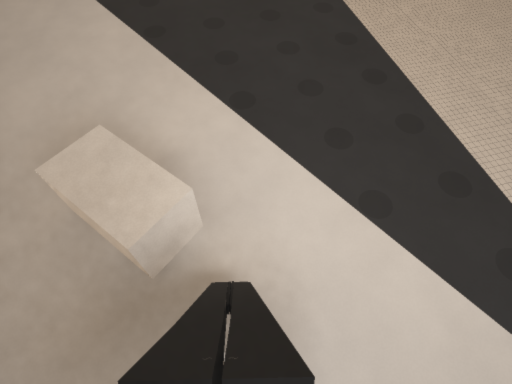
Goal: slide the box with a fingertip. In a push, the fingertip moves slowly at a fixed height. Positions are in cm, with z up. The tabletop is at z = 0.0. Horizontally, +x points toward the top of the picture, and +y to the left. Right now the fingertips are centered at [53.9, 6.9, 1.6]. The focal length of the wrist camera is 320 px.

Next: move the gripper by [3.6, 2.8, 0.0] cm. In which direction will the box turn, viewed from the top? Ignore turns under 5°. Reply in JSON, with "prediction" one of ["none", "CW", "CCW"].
{"prediction": "CCW"}

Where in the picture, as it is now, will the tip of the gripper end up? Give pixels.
[181, 218]

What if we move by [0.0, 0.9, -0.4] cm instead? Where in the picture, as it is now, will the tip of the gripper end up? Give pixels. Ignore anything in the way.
[213, 288]

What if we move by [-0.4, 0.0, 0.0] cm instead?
[230, 295]
